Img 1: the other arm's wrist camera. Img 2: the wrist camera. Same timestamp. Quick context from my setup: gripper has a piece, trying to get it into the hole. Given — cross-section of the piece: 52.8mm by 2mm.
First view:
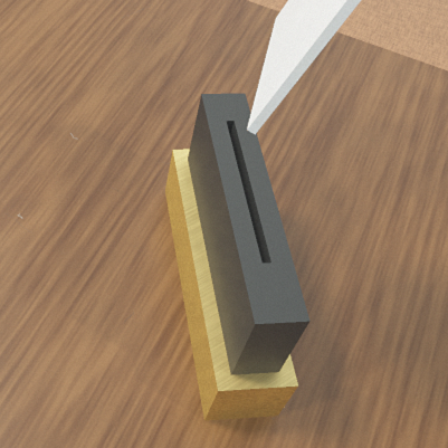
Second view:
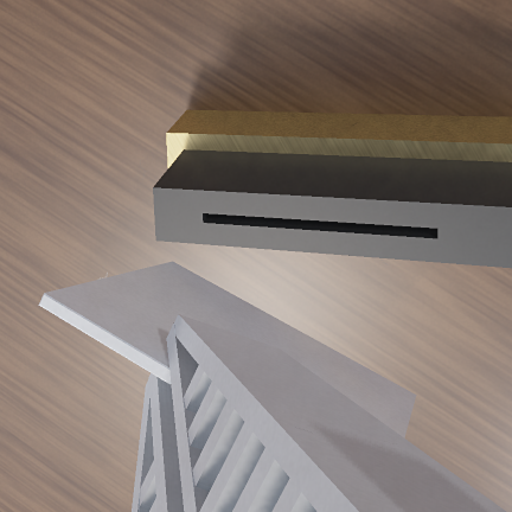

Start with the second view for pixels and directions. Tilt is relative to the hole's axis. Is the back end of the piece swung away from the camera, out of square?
No

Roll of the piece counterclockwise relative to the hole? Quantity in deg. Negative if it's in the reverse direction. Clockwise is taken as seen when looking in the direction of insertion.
-23.4

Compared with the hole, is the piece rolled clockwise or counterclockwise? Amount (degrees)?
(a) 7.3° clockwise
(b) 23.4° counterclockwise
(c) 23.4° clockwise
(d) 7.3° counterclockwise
c

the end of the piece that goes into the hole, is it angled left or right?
right

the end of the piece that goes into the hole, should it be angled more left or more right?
left

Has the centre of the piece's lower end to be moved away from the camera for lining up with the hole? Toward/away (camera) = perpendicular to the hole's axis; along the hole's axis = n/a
no

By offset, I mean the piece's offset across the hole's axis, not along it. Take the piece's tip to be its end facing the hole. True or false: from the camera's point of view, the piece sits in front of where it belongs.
False
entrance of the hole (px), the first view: [247, 186]
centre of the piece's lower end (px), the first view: [266, 70]
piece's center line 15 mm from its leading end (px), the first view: [304, 18]
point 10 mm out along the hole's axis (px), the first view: [255, 162]
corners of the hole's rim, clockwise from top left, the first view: [226, 120], [234, 120], [271, 262], [262, 263]
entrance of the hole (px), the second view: [314, 225]
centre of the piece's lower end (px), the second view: [286, 328]
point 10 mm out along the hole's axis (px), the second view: [308, 242]
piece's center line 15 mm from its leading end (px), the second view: [272, 339]
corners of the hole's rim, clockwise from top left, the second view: [202, 213], [438, 228], [437, 238], [203, 222]
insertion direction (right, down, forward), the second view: [0.39, -0.32, 0.86]
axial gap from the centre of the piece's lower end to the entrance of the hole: 0.0419 m
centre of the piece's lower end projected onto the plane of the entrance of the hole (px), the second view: [314, 244]
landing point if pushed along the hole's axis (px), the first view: [230, 187]

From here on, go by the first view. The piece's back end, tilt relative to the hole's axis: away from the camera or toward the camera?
away

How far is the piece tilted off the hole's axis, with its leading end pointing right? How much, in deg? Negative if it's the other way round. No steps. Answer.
-18.0

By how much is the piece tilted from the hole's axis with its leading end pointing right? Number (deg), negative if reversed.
-18.0
